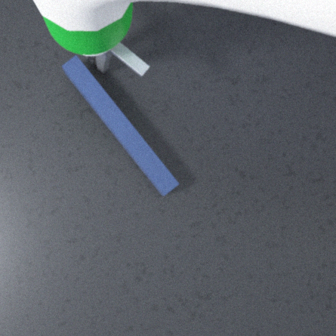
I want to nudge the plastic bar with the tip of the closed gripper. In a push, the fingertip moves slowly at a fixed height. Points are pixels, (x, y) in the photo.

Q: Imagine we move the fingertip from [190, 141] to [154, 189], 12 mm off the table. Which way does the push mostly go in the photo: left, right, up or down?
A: down

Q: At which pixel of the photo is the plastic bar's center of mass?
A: [120, 126]

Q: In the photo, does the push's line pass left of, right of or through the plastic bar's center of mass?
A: Right of it

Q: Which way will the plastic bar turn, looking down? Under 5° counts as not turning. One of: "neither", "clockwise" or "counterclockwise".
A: clockwise
